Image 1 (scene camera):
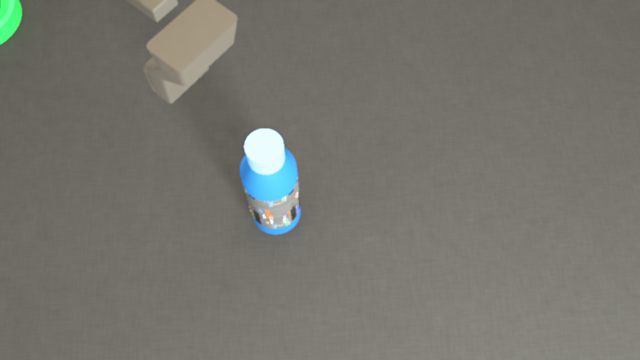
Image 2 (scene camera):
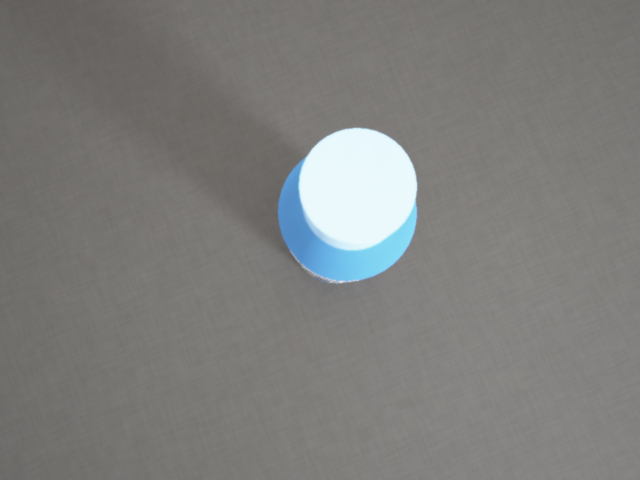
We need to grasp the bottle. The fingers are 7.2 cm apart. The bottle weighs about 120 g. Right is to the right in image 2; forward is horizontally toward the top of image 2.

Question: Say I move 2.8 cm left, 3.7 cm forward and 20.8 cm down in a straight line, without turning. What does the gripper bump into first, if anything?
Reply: Nothing
